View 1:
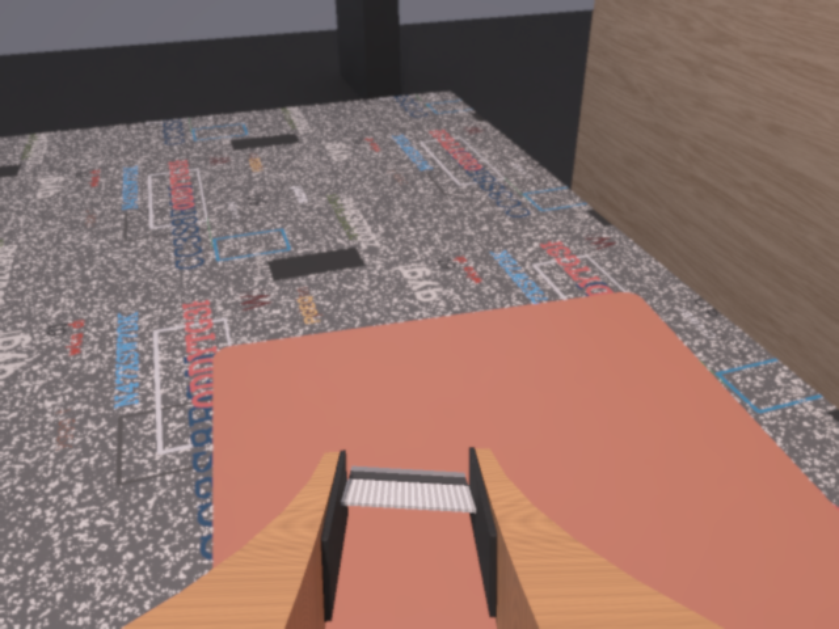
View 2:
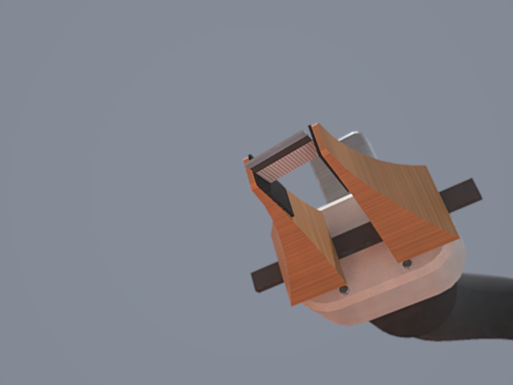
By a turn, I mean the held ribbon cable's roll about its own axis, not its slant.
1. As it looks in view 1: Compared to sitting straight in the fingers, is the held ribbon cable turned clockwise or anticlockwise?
clockwise
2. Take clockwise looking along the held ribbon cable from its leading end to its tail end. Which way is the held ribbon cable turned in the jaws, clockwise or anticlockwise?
anticlockwise
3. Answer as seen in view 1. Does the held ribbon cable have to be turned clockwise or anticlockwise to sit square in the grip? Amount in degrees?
5° anticlockwise
